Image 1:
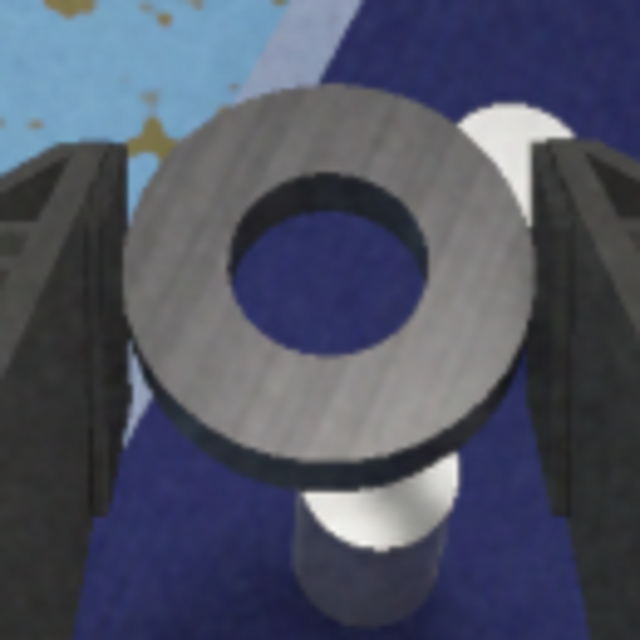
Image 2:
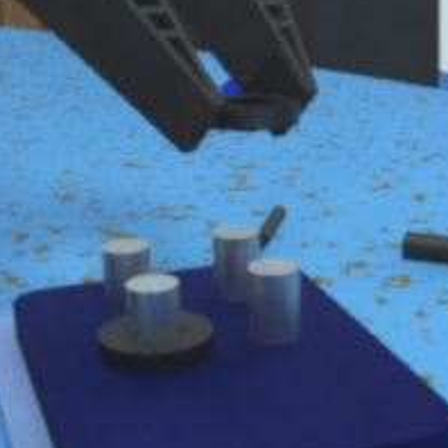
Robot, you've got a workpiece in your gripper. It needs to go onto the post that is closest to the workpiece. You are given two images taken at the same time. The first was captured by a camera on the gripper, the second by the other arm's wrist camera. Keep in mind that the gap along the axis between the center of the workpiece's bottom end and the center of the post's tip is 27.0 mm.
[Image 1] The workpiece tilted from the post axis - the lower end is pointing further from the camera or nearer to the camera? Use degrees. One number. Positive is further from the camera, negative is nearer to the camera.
+1
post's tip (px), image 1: (378, 469)
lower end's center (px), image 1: (328, 299)
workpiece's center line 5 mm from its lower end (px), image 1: (328, 264)
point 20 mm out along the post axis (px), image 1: (396, 350)
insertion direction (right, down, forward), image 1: [-0.03, 0.63, 0.77]
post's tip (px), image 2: (235, 231)
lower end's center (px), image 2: (247, 122)
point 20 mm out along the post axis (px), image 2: (233, 153)
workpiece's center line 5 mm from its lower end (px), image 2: (247, 102)
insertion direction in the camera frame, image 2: [0.05, 0.92, 0.39]
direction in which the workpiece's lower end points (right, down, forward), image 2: [0.02, 0.93, 0.36]
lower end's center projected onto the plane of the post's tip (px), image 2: (250, 227)
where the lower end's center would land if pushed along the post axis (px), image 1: (312, 466)

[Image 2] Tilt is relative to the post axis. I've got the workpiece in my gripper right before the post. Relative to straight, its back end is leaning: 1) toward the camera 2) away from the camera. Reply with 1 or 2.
2

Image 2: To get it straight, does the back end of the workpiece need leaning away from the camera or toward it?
Toward the camera

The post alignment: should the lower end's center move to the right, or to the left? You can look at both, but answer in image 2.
left

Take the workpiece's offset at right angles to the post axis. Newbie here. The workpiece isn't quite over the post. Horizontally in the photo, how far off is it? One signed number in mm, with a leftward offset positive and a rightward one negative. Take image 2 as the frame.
-3.8 mm

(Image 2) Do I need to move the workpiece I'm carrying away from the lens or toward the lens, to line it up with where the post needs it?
I need to move it toward the lens.
